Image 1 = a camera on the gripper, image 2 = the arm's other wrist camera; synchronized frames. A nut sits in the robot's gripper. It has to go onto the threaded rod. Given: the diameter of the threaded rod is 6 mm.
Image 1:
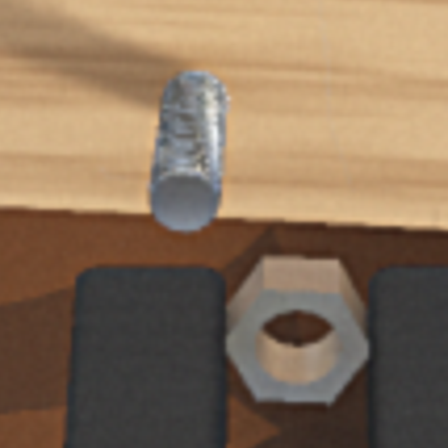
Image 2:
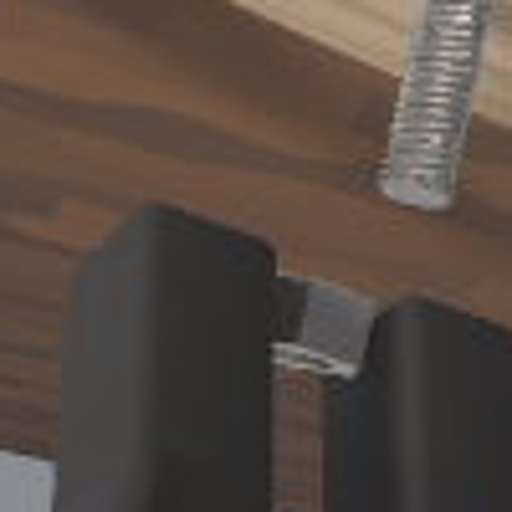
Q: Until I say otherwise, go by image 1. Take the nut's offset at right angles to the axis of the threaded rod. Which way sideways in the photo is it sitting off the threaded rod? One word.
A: right
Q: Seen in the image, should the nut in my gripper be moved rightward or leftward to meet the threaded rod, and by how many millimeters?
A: Leftward, 9 mm
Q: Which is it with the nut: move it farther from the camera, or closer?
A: Move it closer to the camera, 3 mm.
